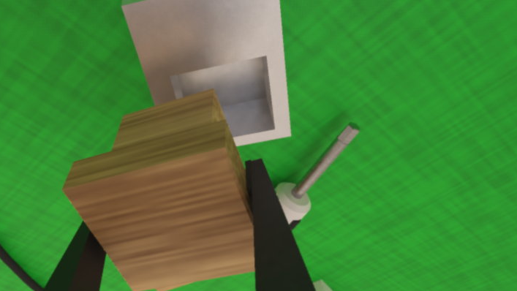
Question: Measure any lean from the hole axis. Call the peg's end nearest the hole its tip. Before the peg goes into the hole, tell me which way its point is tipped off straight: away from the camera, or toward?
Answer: Away

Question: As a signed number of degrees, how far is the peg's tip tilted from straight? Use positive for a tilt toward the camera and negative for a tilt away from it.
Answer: -7°

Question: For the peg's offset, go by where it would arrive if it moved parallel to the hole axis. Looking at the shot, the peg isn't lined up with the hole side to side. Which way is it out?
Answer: Left

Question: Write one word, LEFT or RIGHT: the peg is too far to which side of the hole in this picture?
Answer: LEFT

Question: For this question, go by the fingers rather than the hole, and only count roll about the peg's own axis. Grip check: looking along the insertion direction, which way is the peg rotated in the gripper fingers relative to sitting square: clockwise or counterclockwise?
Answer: Clockwise

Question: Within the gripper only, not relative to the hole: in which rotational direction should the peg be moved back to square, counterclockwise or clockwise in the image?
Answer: Counterclockwise

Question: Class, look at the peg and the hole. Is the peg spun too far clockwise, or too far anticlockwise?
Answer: anticlockwise

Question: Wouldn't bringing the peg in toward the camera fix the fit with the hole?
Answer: Yes

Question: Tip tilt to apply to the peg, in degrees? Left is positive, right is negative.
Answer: +6°
